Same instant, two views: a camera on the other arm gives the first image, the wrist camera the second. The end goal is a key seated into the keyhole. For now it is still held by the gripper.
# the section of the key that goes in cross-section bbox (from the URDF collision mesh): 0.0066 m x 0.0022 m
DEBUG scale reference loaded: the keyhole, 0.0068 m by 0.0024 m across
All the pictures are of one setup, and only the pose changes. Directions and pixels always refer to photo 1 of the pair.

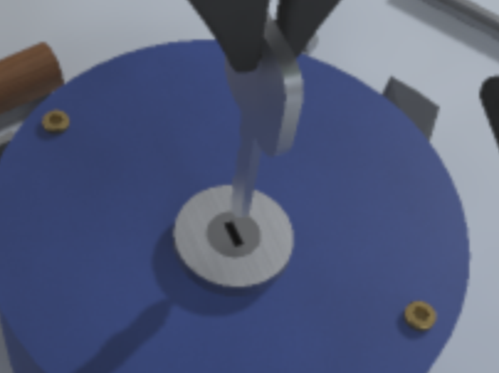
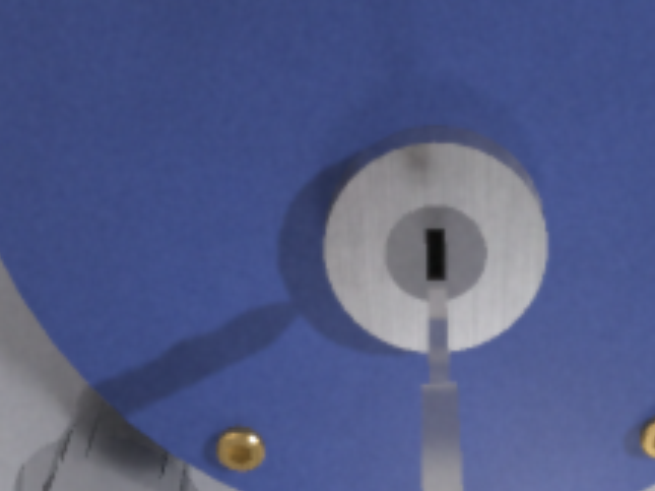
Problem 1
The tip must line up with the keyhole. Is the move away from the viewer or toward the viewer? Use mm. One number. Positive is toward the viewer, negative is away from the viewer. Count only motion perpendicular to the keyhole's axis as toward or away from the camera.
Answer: 0
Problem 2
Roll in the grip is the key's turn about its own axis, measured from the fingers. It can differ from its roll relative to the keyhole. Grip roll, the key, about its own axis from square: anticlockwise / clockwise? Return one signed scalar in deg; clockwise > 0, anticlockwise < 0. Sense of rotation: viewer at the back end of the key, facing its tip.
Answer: 0.0
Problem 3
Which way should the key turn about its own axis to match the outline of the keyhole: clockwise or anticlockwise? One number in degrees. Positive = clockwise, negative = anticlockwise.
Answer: 0.0
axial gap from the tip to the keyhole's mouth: 9 mm

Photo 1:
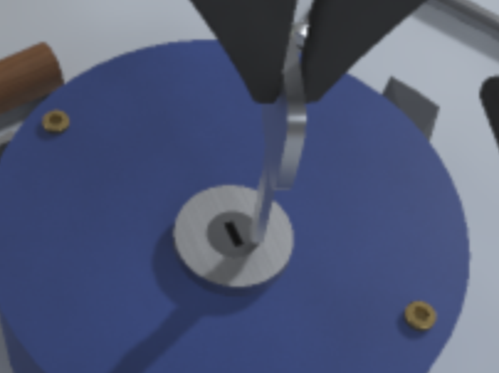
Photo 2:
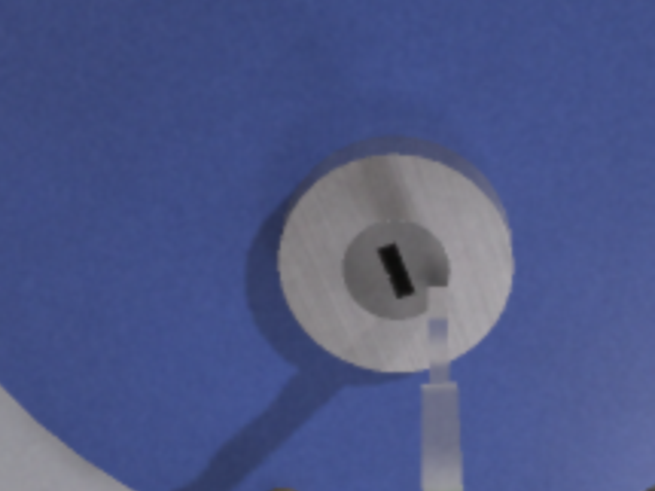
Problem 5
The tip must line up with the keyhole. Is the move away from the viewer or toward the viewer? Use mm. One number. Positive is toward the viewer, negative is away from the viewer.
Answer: -1
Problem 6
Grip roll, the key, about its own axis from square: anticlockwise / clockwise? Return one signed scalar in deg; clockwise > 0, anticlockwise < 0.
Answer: 0.0
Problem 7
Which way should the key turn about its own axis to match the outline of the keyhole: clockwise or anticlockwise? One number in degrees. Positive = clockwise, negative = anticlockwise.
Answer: -17.9
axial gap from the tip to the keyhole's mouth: 2 mm

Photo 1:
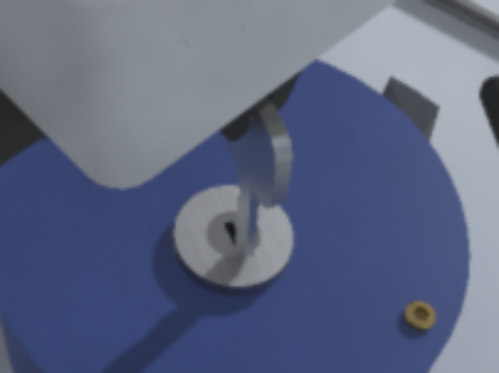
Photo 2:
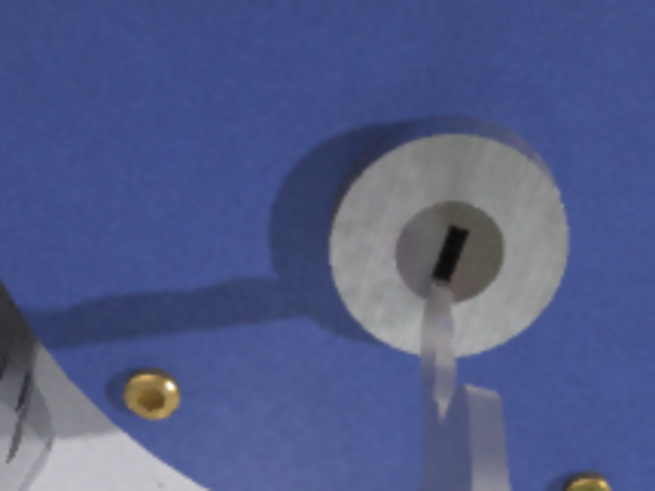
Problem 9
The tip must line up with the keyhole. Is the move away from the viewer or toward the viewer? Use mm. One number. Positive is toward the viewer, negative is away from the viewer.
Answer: -4
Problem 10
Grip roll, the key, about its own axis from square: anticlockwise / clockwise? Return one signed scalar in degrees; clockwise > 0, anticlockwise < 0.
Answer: 18.3
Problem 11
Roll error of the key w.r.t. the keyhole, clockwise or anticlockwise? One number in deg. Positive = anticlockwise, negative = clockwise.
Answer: 2.3
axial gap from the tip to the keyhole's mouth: 0 mm

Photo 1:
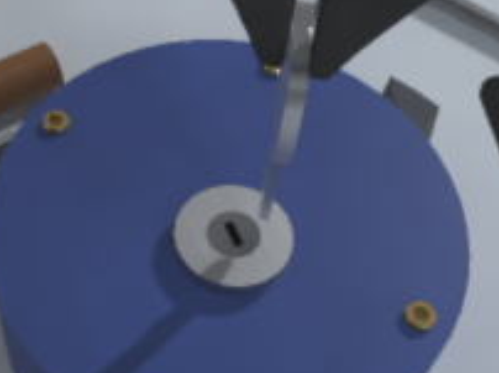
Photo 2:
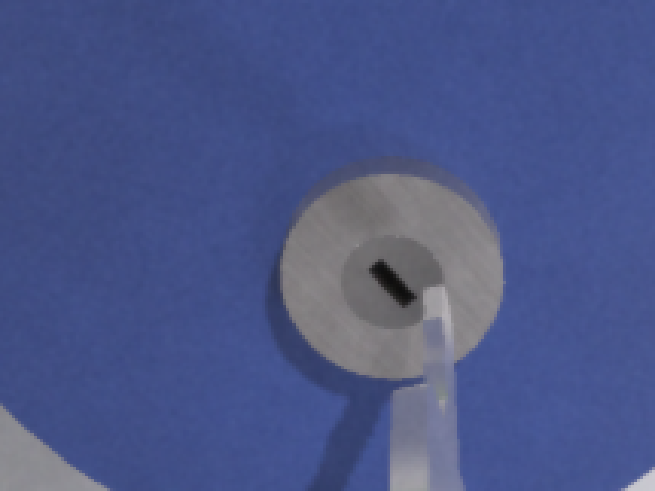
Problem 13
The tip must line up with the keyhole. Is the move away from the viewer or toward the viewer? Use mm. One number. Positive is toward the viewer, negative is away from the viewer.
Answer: 2
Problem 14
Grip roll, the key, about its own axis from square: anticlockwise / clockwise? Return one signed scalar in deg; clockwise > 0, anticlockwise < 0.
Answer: -12.5
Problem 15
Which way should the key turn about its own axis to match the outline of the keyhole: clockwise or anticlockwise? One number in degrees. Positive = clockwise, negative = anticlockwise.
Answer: -26.6
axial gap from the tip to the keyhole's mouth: 7 mm

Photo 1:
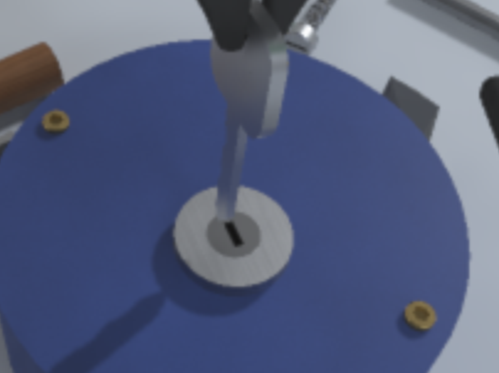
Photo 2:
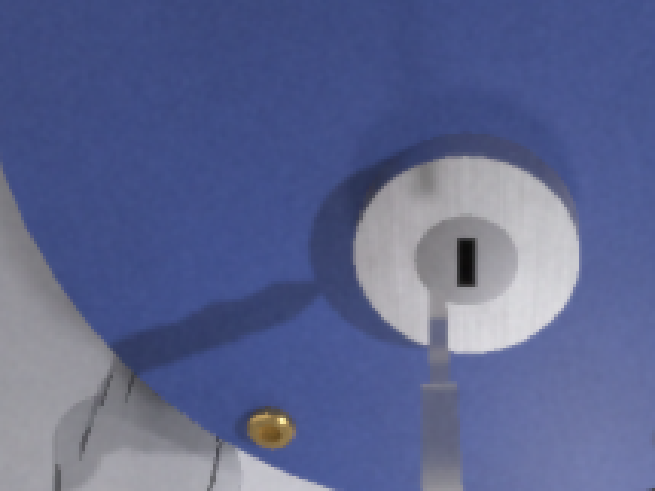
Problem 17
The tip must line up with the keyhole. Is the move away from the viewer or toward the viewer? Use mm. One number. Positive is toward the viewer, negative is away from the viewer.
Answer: -1
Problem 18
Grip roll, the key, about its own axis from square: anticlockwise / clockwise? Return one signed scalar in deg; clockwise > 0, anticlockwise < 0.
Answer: 0.0
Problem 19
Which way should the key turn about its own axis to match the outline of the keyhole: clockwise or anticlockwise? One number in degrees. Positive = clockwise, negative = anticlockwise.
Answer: 0.0
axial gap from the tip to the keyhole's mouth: 8 mm

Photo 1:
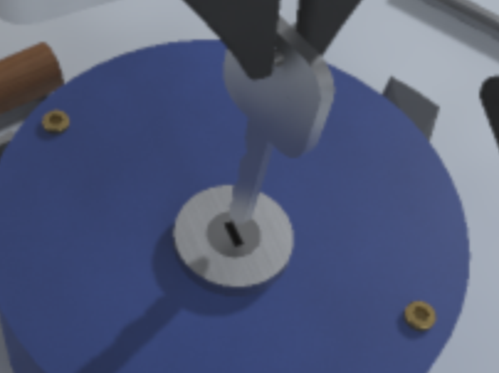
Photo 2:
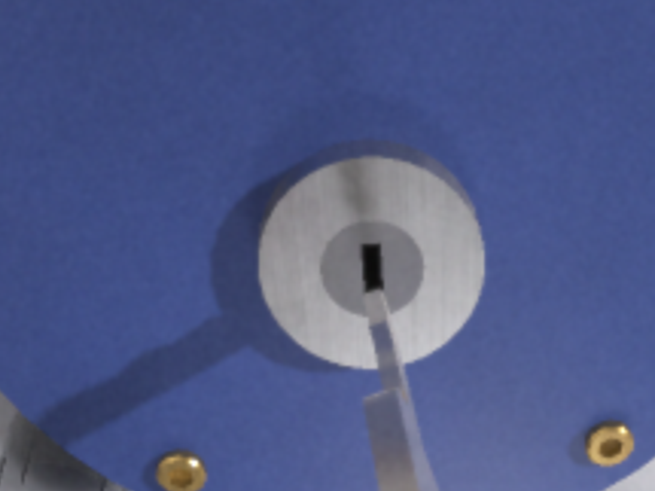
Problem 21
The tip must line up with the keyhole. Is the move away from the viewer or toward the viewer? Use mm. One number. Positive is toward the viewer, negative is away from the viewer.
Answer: 0
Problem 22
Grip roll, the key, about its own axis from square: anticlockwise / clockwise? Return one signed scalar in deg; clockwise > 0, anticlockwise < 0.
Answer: -14.9
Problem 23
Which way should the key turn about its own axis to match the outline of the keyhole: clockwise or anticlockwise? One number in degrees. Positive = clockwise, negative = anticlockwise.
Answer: 14.9
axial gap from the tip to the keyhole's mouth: 7 mm
